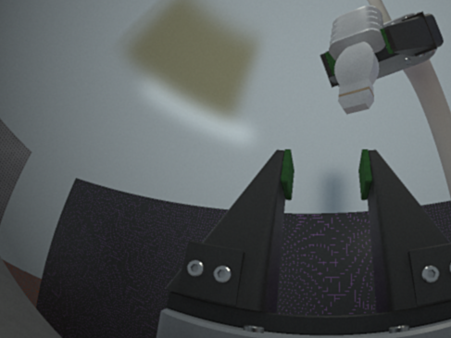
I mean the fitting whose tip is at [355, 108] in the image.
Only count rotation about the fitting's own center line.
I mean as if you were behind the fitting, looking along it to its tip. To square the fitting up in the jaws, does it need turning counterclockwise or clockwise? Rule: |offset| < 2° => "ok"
clockwise
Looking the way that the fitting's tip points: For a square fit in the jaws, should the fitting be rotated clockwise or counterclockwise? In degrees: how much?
clockwise, 5°
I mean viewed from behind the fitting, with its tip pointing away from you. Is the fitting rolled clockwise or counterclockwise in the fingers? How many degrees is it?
counterclockwise, 5°
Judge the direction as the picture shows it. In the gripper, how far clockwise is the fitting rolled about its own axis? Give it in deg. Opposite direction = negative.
5
